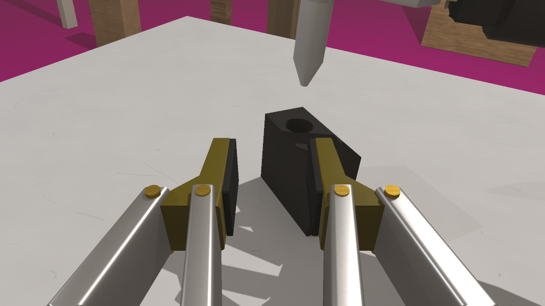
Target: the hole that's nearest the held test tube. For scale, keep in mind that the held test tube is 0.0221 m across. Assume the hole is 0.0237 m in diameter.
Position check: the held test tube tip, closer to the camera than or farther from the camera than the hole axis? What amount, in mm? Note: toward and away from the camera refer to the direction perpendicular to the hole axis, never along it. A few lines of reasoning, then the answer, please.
Tip at x=304, y=85, hole at x=299, y=125
Gap along the axis ≈ 37.4 mm
Pushed straight in, it lands at x=298, y=127
Its miss has a component of 1.9 px closer to the camera
Scale that way ≈ 0.61 px/mm
Offset = 1.9 / 0.61 = 3.1 mm
Answer: closer, 3.1 mm
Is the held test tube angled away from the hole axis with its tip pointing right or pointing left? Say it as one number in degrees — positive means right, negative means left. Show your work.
Tip at x=304, y=85
50 mm back along its center line: x=314, y=17
If it were straight, that would be at x=312, y=17
The difference has a component of 1.9 px right
At about 1.46 px/mm, that's 1.9 / 1.46 = 1.3 mm
Its tail end leans asin(1.3 / 50) = 1° that way, so its tip points left
Answer: -1
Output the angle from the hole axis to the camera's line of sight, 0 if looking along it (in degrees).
60 deg
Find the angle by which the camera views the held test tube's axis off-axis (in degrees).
68 deg
